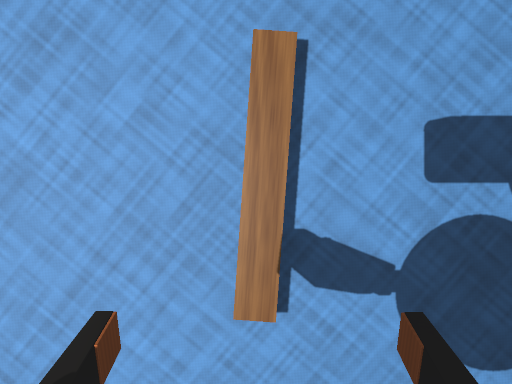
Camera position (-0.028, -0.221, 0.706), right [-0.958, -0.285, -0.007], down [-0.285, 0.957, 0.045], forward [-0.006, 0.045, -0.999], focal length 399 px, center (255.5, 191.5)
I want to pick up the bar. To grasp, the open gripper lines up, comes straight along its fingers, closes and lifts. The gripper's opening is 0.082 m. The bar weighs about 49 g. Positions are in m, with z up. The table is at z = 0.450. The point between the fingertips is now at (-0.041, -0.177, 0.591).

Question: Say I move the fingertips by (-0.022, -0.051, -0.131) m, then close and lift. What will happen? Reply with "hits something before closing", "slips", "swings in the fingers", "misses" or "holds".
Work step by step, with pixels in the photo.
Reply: Open fingertips: (250, 178) and (383, 178)
Their height above the table: 0.010 m
Way in: a finger hits the bar at (248, 192).
Answer: hits something before closing
